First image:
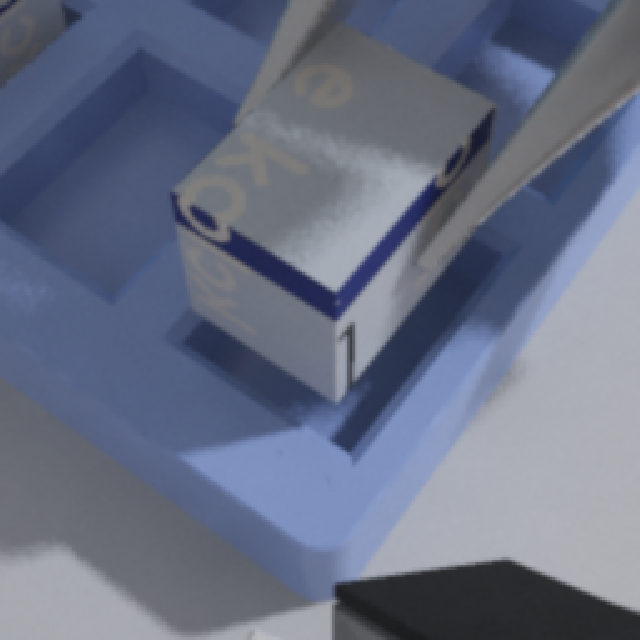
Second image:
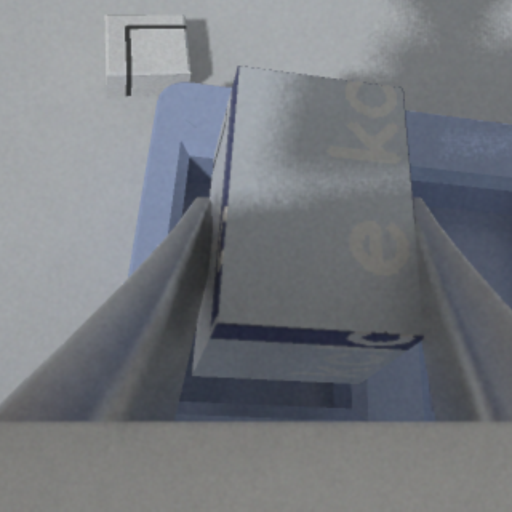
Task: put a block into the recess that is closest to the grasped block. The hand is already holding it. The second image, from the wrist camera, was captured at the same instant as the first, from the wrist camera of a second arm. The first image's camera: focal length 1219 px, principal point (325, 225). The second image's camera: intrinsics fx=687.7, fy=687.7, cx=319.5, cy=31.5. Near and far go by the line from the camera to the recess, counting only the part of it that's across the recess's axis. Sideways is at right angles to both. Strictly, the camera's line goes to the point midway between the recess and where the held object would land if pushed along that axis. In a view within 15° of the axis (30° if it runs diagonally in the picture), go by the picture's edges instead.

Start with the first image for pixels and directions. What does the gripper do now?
It's lined up and straight, so guide it straight in.
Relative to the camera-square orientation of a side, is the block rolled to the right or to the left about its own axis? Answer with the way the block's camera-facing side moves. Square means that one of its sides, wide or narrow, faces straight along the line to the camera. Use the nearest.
Left
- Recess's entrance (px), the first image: (346, 290)
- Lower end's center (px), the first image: (338, 268)
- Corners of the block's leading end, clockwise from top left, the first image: (339, 149), (477, 228), (336, 404), (192, 310)
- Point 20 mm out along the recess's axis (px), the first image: (347, 212)
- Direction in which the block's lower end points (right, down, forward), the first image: [0.01, 0.57, 0.82]
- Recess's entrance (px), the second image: (266, 268)
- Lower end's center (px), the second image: (281, 260)
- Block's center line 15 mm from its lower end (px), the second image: (301, 226)
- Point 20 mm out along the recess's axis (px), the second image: (291, 223)
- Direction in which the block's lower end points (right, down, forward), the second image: [-0.24, 0.59, 0.77]
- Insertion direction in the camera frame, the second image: [-0.24, 0.59, 0.77]
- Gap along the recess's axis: 0.45 cm
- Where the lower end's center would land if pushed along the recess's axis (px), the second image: (275, 269)
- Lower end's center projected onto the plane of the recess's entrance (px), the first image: (338, 284)
